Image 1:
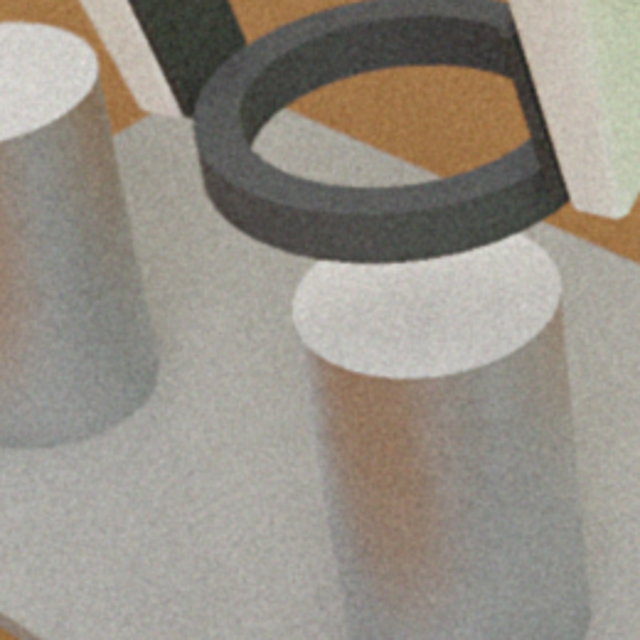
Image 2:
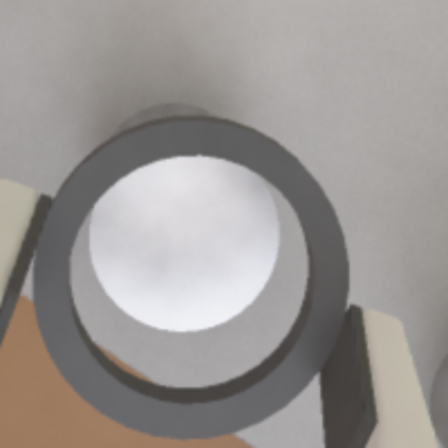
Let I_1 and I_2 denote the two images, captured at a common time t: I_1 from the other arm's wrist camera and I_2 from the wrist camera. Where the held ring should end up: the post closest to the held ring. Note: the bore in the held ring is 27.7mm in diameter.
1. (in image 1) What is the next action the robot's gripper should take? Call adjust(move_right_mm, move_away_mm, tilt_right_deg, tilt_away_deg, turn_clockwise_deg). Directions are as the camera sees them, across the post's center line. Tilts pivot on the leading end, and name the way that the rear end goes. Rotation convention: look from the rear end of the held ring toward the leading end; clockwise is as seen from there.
adjust(0.2, 0.1, 0, 0, 0)

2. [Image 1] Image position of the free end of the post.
(426,295)

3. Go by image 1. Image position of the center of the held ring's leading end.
(404,148)

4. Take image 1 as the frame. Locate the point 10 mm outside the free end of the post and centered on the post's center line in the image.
(414,204)

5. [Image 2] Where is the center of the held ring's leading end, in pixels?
(189,268)

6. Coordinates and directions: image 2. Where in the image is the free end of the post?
(184,235)

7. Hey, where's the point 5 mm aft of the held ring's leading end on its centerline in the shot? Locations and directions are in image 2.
(192,279)

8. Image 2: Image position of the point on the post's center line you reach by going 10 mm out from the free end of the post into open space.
(188,254)

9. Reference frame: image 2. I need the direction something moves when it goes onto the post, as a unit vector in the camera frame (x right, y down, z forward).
[-0.07, 0.02, 1.00]

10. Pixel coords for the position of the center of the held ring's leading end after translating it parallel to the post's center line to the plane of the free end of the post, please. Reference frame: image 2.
(183,236)

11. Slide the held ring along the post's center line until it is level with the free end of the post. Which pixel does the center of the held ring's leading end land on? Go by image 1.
(424,296)
